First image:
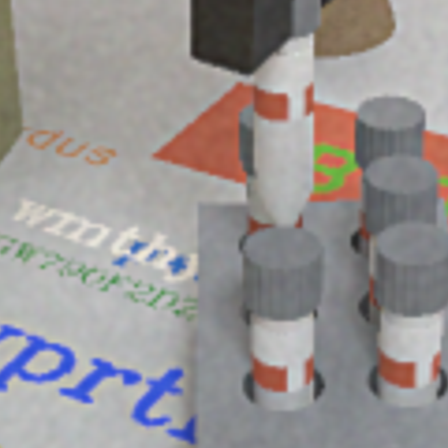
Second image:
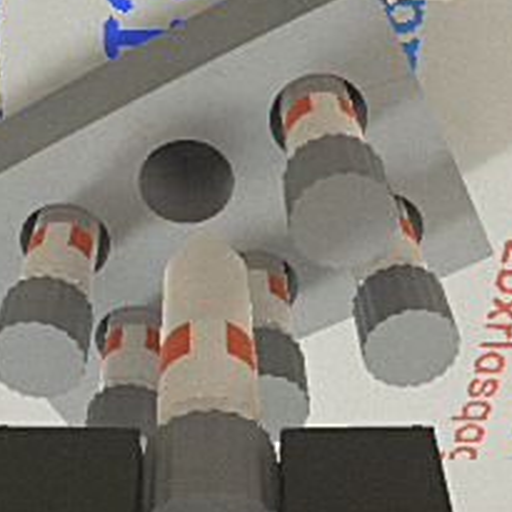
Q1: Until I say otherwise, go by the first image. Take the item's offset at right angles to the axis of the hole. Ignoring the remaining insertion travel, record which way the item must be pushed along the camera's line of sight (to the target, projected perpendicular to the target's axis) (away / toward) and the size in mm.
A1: Toward, 2.3 mm
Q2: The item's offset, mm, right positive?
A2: 1.1 mm
